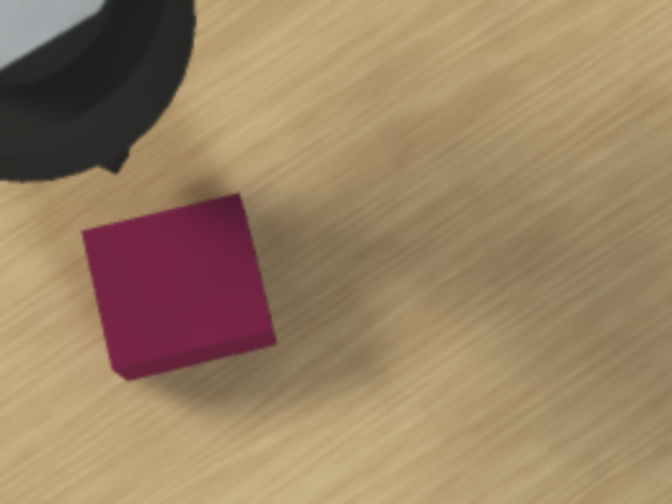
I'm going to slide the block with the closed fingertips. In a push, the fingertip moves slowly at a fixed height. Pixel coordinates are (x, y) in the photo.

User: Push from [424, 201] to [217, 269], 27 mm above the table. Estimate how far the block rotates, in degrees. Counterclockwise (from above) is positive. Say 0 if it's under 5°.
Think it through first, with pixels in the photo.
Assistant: In the photo, it goes mostly left.
The center of mass is at [182, 289]. Projected to the push's height, it's at [178, 284].
The push's line passes through the center of mass.
Pushing left, through the center of mass, slides it with almost no turn.
Answer: 0
